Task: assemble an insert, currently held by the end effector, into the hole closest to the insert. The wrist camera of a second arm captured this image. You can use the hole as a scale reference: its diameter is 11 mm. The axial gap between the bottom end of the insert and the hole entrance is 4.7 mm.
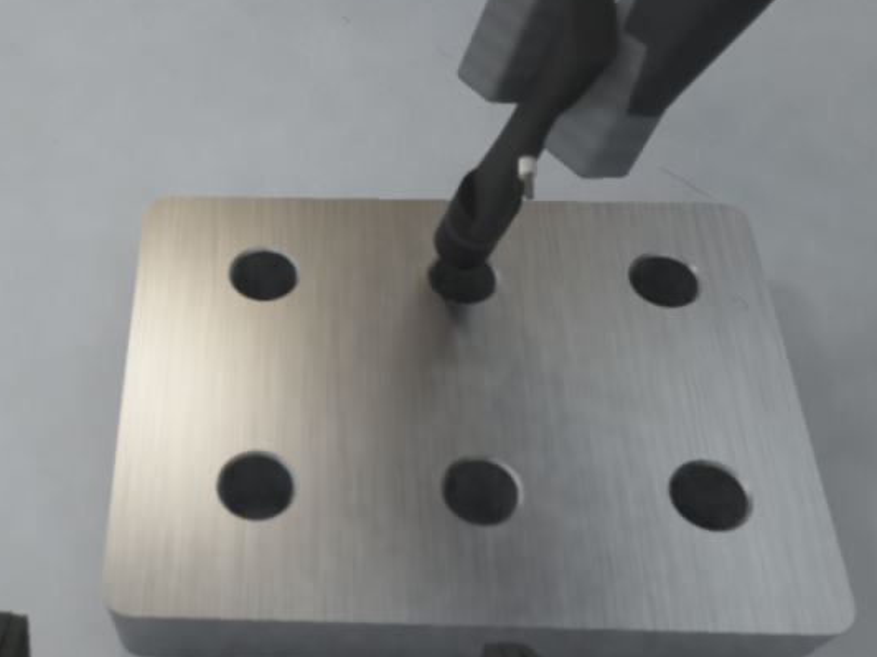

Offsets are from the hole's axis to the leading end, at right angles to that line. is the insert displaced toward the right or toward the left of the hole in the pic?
toward the left

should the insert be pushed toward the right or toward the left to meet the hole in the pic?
toward the right

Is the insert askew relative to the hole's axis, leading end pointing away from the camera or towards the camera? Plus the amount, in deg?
13 degrees away

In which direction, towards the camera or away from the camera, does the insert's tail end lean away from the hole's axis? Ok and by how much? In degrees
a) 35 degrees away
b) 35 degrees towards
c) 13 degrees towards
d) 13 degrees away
c

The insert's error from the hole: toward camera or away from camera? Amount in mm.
Away from camera, 1.6 mm.

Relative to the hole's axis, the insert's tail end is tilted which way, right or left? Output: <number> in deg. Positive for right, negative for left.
9

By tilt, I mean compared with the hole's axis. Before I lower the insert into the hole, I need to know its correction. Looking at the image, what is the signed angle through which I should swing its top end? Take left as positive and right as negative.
9°

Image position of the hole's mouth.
[463, 276]

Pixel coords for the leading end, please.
[460, 246]

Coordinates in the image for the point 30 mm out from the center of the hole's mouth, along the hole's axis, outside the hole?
[502, 128]

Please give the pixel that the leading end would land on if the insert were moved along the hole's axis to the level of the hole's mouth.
[455, 266]
